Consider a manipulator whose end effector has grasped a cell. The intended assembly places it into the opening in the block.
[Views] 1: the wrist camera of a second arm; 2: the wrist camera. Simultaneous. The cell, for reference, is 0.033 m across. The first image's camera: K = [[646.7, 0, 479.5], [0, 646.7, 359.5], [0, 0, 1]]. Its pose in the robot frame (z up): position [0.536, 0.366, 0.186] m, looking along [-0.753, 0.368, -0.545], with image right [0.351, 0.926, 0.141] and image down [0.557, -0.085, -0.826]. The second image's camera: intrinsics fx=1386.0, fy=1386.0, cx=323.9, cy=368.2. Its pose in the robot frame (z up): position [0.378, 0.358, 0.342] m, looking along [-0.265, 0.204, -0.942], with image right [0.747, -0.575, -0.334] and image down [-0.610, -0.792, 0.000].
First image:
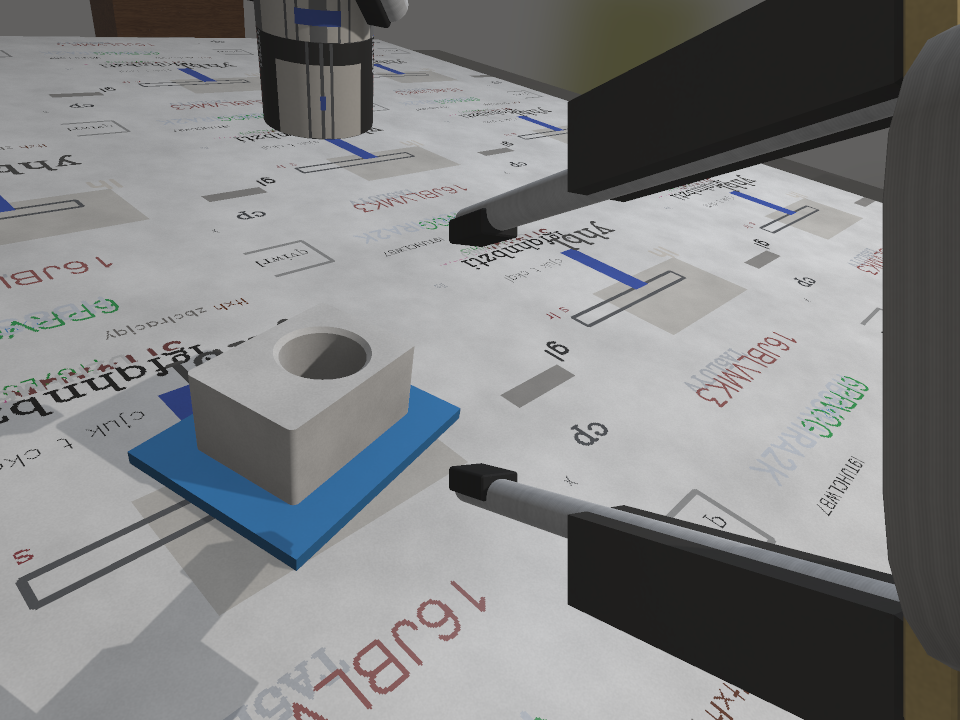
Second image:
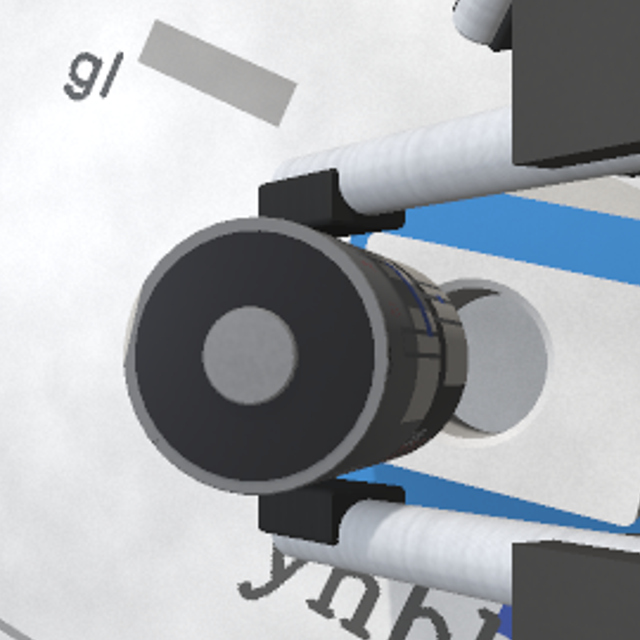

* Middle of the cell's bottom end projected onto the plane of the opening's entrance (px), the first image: [317, 357]

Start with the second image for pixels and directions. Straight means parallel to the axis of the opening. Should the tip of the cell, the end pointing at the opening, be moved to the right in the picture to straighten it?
Yes
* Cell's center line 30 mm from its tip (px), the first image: [315, 14]
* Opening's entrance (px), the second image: [470, 363]
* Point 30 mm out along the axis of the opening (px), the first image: [324, 283]
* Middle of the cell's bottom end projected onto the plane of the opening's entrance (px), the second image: [489, 362]
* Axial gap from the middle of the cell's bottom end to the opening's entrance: 89 mm
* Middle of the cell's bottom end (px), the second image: [367, 360]
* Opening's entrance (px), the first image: [323, 351]
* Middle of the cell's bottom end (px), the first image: [319, 120]

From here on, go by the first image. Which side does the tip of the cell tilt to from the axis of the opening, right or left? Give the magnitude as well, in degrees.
Right, 2 deg
